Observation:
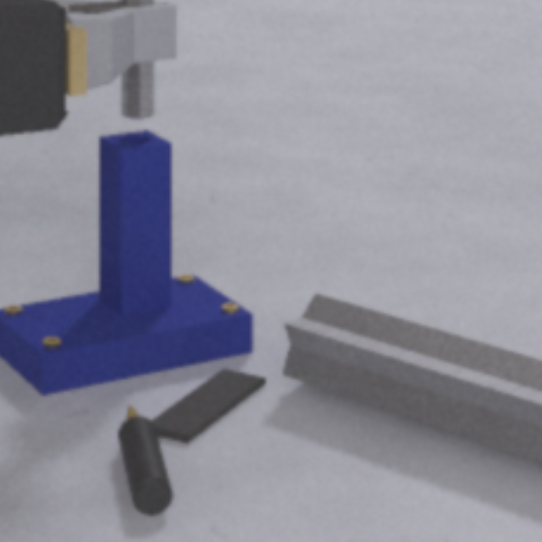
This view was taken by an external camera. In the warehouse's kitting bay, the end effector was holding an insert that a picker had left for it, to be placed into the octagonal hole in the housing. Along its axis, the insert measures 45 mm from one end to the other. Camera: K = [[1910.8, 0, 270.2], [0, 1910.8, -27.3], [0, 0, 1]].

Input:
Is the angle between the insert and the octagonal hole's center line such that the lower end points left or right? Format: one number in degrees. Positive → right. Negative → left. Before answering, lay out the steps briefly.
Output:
Lower end at (137, 115)
30 mm back along its center line: (138, 23)
If it were straight, that would be at (138, 24)
The difference has a component of 0.1 px left
At about 3.16 px/mm, that's 0.1 / 3.16 = 0.0 mm
Its upper end leans asin(0.0 / 30) = 0° that way
Answer: 0
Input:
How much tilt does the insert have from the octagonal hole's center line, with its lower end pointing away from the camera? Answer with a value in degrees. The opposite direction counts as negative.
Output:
-4
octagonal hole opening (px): (135, 139)
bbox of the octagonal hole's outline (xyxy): [119, 135, 151, 144]
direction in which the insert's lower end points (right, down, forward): [-0.01, 0.99, 0.13]
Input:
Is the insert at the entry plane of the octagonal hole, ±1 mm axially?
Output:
no
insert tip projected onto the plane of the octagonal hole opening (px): (137, 138)
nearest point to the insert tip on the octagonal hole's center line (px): (135, 116)
